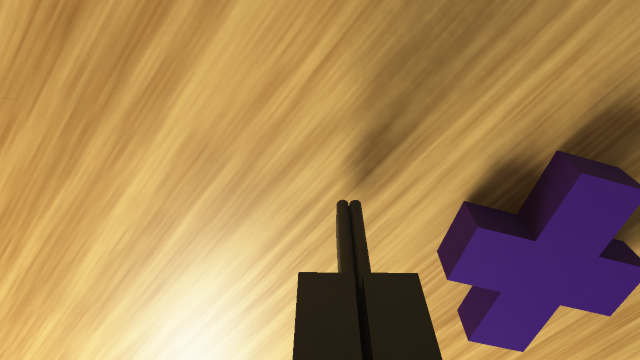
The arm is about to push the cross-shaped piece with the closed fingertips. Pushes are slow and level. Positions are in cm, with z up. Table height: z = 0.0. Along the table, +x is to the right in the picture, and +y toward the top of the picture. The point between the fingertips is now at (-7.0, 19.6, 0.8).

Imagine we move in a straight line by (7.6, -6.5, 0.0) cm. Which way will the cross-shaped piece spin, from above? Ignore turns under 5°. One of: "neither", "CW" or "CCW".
CCW

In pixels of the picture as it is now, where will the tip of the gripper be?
(524, 344)

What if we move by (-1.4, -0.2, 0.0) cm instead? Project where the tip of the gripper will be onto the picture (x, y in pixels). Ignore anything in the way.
(308, 220)

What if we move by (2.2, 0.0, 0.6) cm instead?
(414, 227)
